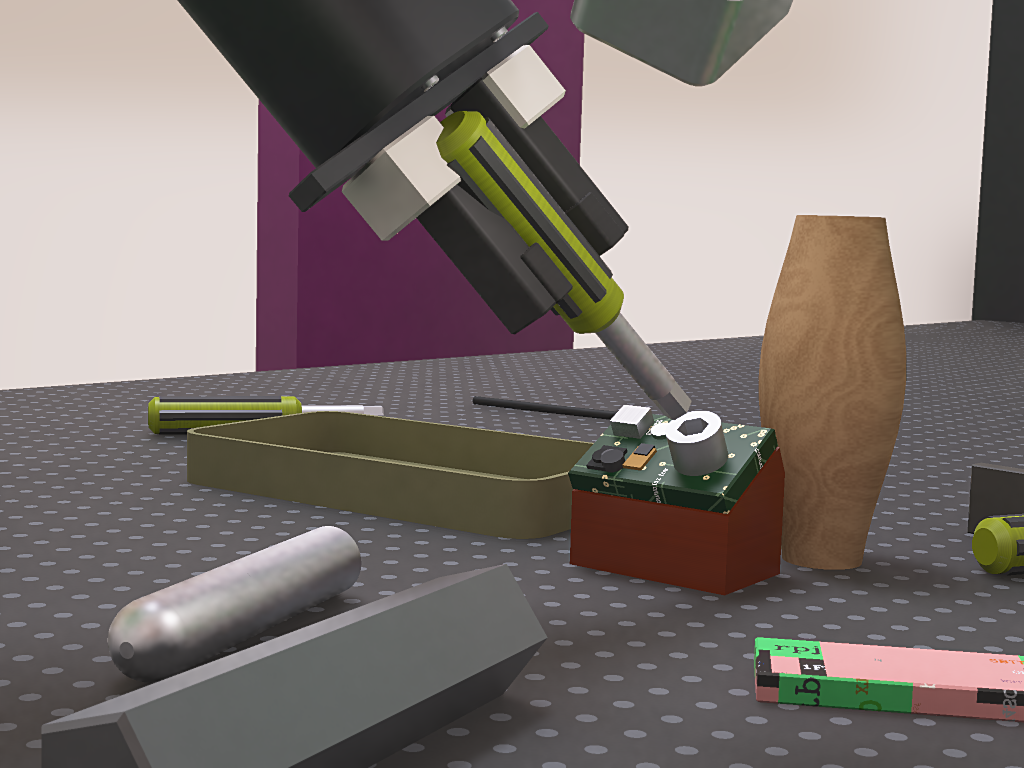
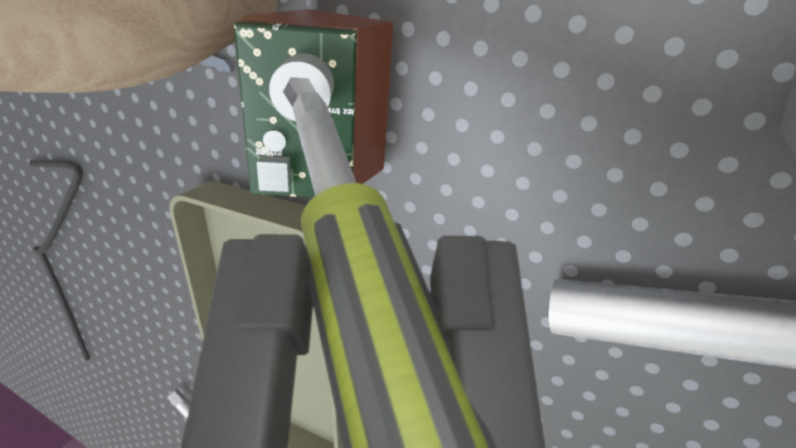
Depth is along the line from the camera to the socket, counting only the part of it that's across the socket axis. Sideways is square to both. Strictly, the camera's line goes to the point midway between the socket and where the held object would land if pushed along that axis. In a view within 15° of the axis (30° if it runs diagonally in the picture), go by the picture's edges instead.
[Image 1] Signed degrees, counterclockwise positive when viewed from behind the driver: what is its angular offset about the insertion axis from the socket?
+3
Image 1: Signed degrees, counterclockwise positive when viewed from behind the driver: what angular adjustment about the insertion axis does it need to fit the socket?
-3
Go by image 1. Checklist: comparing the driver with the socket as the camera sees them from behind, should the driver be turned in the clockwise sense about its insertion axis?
Yes
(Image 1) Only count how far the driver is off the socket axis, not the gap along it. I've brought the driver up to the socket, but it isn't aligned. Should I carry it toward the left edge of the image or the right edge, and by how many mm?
The right edge, 3 mm
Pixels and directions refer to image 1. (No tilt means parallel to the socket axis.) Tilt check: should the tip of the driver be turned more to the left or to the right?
left
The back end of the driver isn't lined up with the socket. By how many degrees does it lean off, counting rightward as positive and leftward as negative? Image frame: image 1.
-21°
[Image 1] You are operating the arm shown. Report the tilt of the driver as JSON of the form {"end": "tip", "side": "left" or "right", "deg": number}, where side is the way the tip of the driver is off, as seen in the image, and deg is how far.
{"end": "tip", "side": "right", "deg": 21}
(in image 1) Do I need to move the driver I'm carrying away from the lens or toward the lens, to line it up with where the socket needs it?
I need to move it away from the lens.
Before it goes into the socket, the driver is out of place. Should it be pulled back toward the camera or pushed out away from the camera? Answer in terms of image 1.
Pushed out
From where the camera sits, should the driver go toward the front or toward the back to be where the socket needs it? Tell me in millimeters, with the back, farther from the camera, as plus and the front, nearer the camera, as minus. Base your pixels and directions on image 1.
+2 mm
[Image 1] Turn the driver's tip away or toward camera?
toward
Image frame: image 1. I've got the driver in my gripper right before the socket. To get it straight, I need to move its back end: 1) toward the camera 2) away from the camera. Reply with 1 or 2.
2
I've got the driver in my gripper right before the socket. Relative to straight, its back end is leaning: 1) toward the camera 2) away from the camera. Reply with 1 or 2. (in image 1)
1
